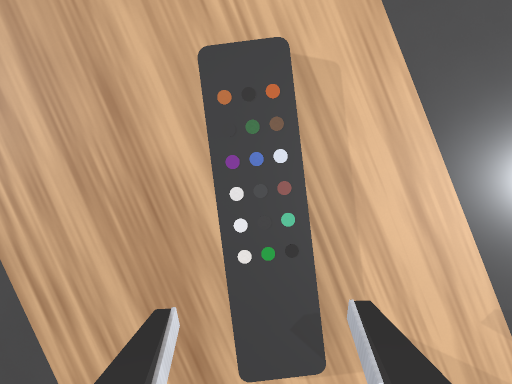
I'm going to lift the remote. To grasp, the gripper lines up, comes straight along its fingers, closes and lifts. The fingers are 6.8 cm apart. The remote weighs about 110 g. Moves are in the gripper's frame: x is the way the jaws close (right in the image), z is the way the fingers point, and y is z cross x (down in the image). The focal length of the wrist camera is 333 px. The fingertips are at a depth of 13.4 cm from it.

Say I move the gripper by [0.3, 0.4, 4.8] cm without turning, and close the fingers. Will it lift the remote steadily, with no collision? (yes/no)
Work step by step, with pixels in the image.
Open fingertips: [201, 249] and [328, 244]
Their height above the table: 0.8 cm
Way in: clear.
The fingers overlap it by 1.3 cm from their tips.
Width at the pads: 4.6 cm
Once gripped, the pads press on it head-on.
Weight: about 110 g
Center of mass: [263, 212]
The pads can hold that.
Answer: yes

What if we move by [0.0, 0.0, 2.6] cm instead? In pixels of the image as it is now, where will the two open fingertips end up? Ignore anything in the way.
[188, 271] and [333, 265]

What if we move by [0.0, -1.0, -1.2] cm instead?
[167, 324] and [359, 316]
